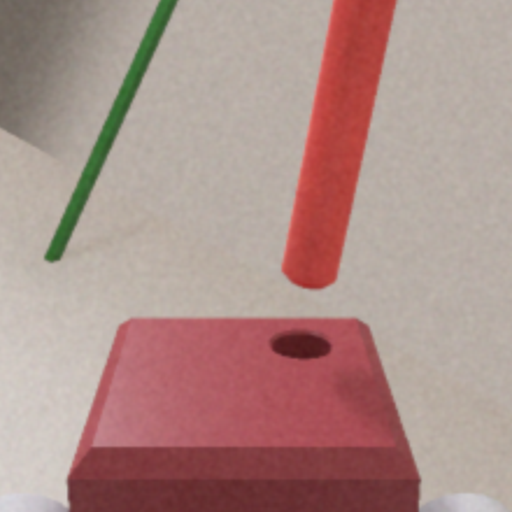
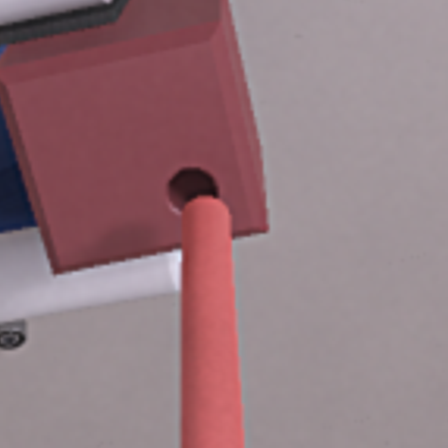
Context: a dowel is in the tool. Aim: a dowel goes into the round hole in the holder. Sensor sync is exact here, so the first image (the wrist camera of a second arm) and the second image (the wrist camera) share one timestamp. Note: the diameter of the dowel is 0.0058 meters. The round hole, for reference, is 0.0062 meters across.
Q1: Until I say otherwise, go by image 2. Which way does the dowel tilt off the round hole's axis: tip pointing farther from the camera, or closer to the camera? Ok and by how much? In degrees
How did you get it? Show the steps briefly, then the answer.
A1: If it were straight, the dowel would be seen about 23° from end-on
It's seen about 33° from end-on
Its back end leans 33 - 23 = 10° farther from the camera, so its tip points closer to the camera
Answer: closer, 10°

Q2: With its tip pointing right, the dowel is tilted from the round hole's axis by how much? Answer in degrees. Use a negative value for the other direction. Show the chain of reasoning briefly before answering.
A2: Tip at (205, 213)
30 mm back along its center line: (210, 385)
If it were straight, that would be at (200, 341)
The difference has a component of 12.3 px right
At about 10.56 px/mm, that's 12.3 / 10.56 = 1.2 mm
Its back end leans asin(1.2 / 30) = 2° that way, so its tip points left
Answer: -2

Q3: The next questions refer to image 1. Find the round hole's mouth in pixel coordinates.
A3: (301, 343)

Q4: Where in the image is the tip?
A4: (307, 281)

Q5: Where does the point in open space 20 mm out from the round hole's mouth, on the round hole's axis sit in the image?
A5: (305, 153)

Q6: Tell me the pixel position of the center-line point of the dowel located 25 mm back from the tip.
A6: (357, 36)

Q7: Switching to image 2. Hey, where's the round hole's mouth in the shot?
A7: (191, 192)

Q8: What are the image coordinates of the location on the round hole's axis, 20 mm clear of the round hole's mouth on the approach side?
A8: (187, 263)

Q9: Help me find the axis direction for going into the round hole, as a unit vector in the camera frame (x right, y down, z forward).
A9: [0.01, -0.35, 0.94]

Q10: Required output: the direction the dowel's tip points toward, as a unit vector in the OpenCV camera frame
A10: [-0.02, -0.50, 0.87]

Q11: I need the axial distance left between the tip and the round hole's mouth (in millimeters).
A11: 6.2 mm

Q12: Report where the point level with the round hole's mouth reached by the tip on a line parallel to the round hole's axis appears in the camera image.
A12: (205, 193)

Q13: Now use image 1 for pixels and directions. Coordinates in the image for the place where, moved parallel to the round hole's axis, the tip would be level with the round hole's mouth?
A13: (306, 336)
